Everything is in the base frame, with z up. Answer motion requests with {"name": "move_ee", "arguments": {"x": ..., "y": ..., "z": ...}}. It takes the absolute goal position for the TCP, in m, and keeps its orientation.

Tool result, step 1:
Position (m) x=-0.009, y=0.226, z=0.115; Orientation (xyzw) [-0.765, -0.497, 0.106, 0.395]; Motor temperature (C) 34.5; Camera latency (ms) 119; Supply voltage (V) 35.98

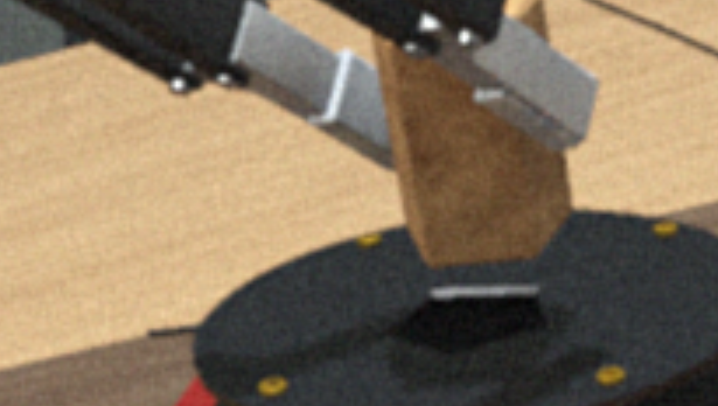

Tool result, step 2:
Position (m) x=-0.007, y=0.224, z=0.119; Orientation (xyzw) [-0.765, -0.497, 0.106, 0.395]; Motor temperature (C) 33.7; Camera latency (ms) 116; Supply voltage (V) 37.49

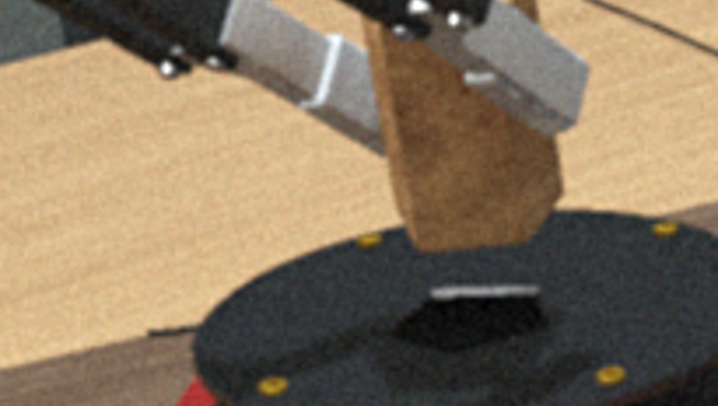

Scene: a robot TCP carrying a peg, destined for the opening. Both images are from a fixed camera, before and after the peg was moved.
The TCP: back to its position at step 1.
{"name": "move_ee", "arguments": {"x": -0.009, "y": 0.226, "z": 0.115}}
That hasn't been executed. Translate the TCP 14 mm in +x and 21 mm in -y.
{"name": "move_ee", "arguments": {"x": 0.007, "y": 0.203, "z": 0.119}}
